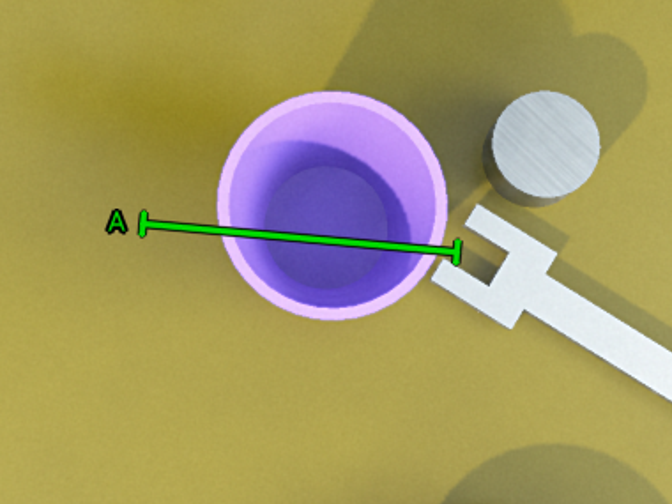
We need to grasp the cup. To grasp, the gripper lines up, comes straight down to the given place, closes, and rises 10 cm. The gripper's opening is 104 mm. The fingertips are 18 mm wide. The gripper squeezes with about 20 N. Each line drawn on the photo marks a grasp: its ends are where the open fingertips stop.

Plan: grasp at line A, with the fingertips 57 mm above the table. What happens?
It's held firmly, and lifts cleanly.
